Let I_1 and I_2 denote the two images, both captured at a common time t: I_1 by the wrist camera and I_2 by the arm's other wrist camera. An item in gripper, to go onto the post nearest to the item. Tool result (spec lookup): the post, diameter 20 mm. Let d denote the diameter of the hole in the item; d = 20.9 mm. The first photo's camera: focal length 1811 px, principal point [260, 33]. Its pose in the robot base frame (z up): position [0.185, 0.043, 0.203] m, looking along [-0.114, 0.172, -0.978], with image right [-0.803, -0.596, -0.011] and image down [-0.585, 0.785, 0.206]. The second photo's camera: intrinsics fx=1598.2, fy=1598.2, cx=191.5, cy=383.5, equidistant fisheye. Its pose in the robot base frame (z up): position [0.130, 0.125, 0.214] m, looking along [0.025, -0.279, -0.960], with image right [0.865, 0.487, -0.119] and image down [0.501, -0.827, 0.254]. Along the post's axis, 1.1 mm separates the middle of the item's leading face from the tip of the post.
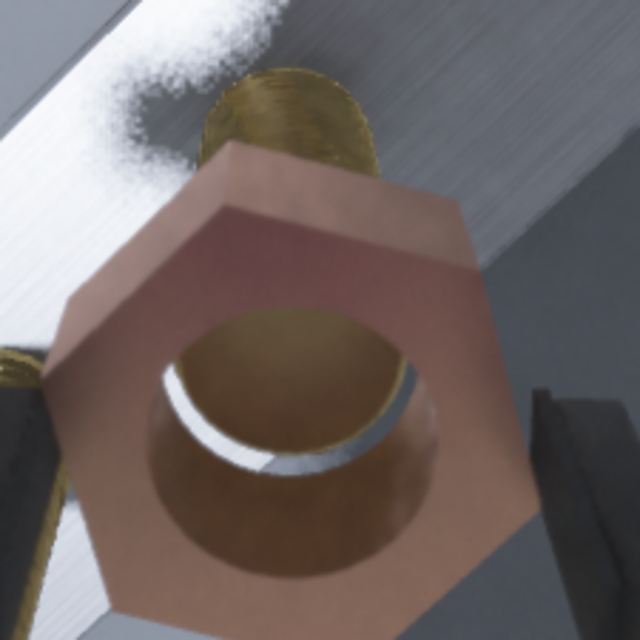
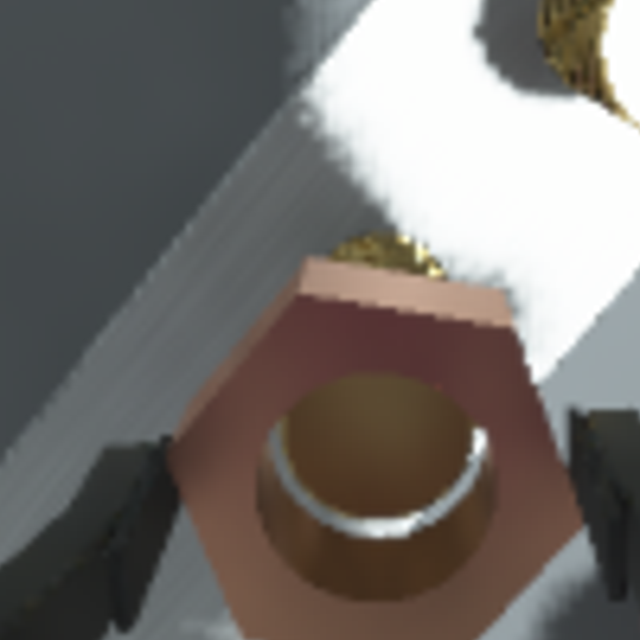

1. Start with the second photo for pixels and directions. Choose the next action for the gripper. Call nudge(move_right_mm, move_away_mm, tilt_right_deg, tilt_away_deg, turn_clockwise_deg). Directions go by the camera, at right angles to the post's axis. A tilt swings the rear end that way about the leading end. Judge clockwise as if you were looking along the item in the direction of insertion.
nudge(0.0, 0.0, 0, 0, 0)
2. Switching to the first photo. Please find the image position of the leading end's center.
[290, 354]
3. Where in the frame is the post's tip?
[290, 349]
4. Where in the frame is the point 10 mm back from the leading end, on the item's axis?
[291, 404]
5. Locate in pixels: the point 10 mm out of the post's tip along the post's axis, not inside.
[291, 399]
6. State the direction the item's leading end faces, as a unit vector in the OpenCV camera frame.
[0.01, -0.21, 0.98]
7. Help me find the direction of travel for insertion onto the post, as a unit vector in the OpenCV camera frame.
[0.01, -0.21, 0.98]
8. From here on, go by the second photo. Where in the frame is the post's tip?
[377, 431]
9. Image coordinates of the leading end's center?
[377, 434]
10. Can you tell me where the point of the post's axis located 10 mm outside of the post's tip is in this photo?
[376, 462]
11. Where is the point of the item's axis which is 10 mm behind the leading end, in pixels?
[376, 466]
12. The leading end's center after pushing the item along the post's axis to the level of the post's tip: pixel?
[377, 431]
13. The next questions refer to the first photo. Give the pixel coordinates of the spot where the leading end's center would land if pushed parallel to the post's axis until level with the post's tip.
[290, 349]
